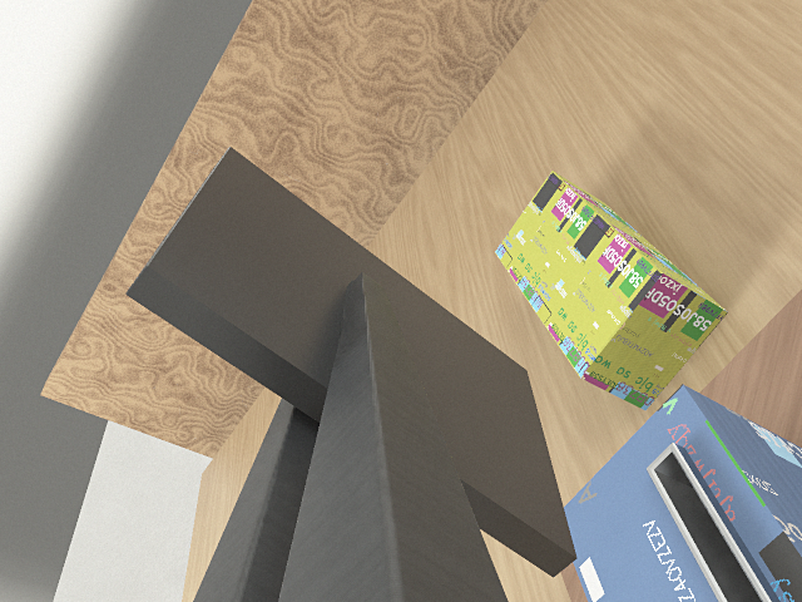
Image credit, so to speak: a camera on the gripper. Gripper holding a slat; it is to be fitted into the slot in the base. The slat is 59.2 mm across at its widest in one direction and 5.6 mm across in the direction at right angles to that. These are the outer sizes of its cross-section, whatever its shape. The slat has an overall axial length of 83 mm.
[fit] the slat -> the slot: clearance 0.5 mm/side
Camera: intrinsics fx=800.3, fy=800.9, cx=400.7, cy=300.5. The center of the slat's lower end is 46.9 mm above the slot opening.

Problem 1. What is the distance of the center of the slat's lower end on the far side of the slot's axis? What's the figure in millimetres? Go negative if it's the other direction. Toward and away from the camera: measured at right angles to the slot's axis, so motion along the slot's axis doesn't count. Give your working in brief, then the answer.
Leading end at (538, 458), slot at (717, 557)
Gap along the axis ≈ 46.9 mm
Pushed straight in, it lands at (699, 529)
Its miss has a component of 26.3 px away from the camera
Scale that way ≈ 3.75 px/mm
Offset = 26.3 / 3.75 = 7.0 mm
=> 7.0
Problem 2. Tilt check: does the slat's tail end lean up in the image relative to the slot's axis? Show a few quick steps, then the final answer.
Leading end at (538, 458)
50 mm back along its center line: (340, 316)
If it were straight, that would be at (322, 362)
The difference has a component of 50.4 px up in the image
At about 5.6 px/mm, that's 50.4 / 5.6 = 9.0 mm
Its tail end leans asin(9.0 / 50) = 10° that way, so its leading end points down in the image
=> Yes
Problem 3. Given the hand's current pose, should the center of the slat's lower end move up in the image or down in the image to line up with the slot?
Down
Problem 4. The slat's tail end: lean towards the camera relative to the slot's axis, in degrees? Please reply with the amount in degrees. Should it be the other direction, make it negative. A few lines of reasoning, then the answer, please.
If it were straight, the slat would be seen about 54° from end-on
It's seen about 59° from end-on
Its tail end leans 59 - 54 = 5° away from the camera, so its leading end points towards the camera
=> -5
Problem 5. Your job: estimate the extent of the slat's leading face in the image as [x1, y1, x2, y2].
[510, 370, 578, 578]
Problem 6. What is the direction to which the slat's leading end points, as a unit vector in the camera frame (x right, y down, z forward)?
[0.77, 0.57, 0.29]
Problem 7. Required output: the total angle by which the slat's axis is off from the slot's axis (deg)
11°
